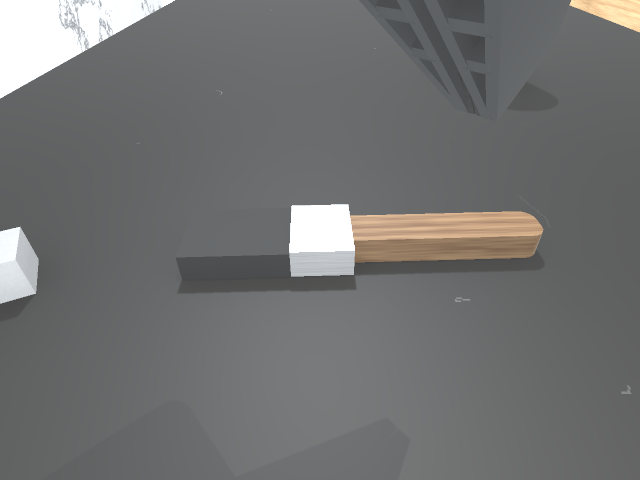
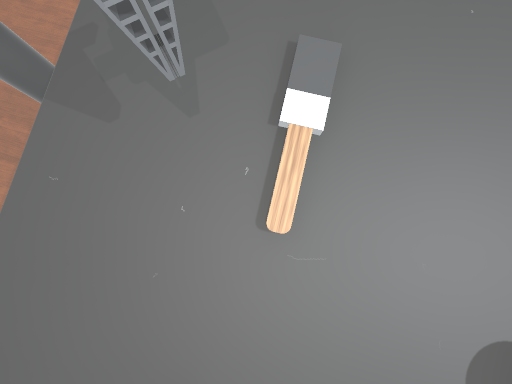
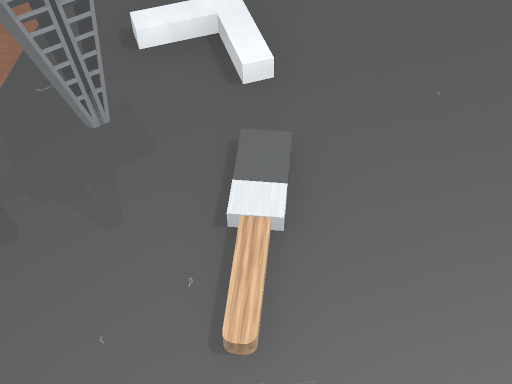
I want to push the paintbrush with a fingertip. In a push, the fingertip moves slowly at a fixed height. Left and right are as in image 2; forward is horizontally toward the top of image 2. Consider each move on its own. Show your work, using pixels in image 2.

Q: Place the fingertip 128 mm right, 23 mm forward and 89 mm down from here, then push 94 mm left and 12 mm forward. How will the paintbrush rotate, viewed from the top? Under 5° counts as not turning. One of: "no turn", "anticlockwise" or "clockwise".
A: Center of mass: (301, 123)
Path: (369, 98) to (246, 83)
Looking along the push, its line passes 26 mm right of the center of mass.
Pushing on the right turns it counterclockwise.
Answer: anticlockwise

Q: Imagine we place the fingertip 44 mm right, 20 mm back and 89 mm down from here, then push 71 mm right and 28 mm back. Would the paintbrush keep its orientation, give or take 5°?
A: Center of mass: (301, 123)
Path: (260, 153) to (356, 190)
Looking along the push, its line passes 33 mm right of the center of mass.
Pushing on the right turns it counterclockwise.
Answer: No
